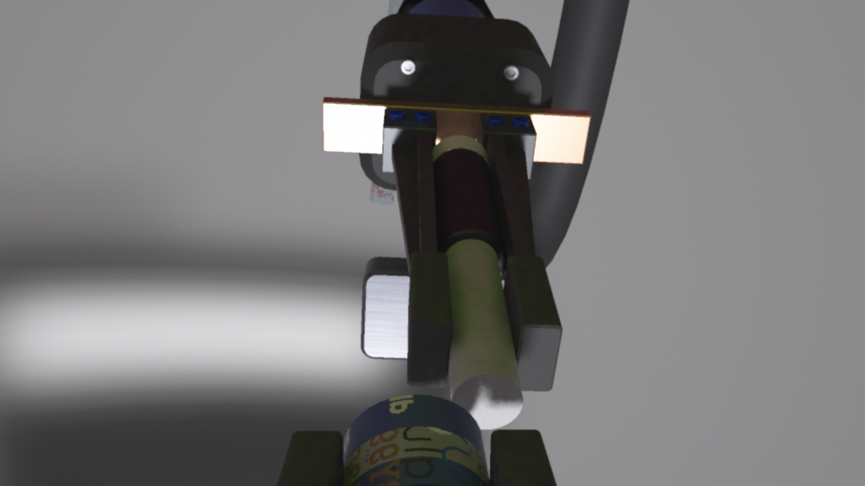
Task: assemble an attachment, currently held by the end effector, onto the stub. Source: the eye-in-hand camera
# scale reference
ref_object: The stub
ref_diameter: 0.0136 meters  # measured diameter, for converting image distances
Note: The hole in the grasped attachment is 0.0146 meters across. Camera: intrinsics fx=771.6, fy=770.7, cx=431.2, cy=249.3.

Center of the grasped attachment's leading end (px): (413,445)
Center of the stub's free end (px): (487,402)
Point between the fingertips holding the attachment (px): (416,474)
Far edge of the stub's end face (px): (487,429)
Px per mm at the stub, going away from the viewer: 4.1
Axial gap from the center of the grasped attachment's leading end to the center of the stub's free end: 11.5 mm
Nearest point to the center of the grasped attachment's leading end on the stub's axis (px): (492,446)
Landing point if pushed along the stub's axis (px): (413,401)

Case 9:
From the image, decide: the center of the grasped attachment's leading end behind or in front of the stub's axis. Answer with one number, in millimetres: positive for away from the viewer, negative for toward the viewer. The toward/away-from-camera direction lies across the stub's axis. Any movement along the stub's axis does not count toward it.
-1.3

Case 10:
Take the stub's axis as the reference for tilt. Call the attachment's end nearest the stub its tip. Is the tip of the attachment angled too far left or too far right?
Too far left

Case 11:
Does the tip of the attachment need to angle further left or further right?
Further right

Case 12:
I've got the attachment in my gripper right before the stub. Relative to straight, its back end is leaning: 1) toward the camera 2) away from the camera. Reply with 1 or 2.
2
